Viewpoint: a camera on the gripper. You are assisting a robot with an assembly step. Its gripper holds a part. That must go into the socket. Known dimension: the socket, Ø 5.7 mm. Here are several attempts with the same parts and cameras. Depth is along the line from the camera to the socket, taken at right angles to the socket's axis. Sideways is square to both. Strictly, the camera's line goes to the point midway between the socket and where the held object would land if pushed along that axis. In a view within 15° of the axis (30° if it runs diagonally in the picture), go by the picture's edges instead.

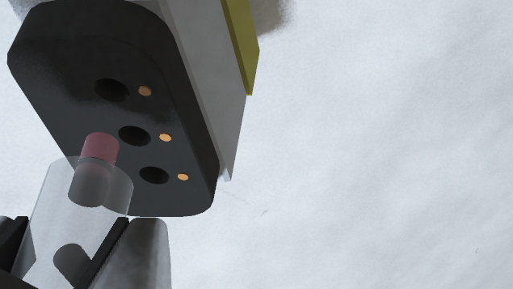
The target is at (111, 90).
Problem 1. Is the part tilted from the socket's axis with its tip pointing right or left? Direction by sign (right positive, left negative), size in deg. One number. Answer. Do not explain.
-1
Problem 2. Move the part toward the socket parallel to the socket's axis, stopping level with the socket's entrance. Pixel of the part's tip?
(120, 91)

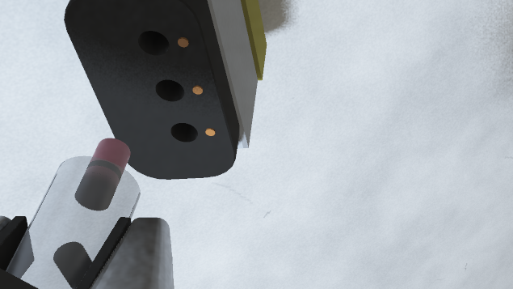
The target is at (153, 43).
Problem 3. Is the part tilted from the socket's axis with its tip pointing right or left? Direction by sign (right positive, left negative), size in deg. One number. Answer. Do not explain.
4
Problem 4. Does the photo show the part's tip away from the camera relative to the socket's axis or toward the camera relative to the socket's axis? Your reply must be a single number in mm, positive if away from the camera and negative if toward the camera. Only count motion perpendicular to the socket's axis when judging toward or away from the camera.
-1.8
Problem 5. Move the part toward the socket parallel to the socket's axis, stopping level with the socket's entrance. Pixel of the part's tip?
(151, 34)

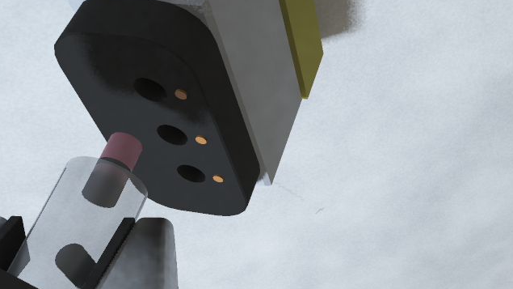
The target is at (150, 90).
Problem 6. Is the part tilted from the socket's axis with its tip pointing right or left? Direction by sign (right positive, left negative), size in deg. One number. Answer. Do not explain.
-1
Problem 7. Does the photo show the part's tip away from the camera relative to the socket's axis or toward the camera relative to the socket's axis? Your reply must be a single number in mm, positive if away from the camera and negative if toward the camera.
-1.5
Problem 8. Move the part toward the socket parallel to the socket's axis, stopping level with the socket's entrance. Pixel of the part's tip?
(156, 87)

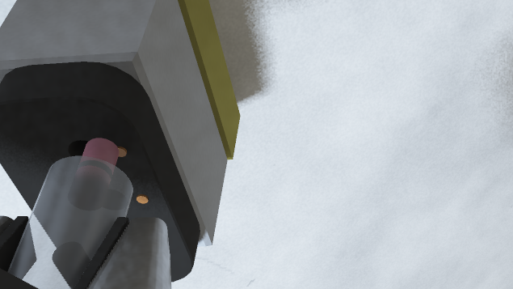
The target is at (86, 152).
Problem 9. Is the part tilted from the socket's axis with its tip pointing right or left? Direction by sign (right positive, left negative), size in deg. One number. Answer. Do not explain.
-1
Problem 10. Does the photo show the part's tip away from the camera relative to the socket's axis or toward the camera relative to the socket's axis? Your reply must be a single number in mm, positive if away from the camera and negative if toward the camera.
-4.8
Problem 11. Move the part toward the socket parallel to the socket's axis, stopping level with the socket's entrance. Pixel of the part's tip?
(106, 138)
